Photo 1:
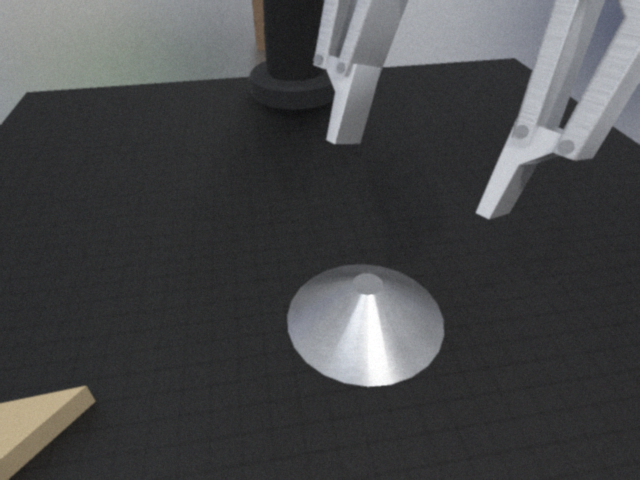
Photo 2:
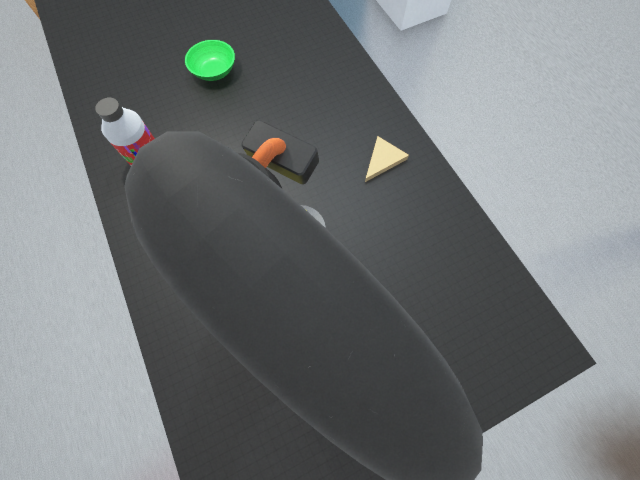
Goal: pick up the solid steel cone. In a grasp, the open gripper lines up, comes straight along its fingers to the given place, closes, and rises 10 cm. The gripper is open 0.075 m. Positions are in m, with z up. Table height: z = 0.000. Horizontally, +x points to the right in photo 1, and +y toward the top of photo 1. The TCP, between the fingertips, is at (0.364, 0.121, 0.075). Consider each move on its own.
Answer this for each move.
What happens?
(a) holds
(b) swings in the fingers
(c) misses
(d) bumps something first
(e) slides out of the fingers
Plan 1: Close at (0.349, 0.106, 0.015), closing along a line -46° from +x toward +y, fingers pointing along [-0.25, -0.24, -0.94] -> e
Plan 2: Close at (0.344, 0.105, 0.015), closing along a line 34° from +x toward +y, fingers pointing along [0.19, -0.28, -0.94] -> e
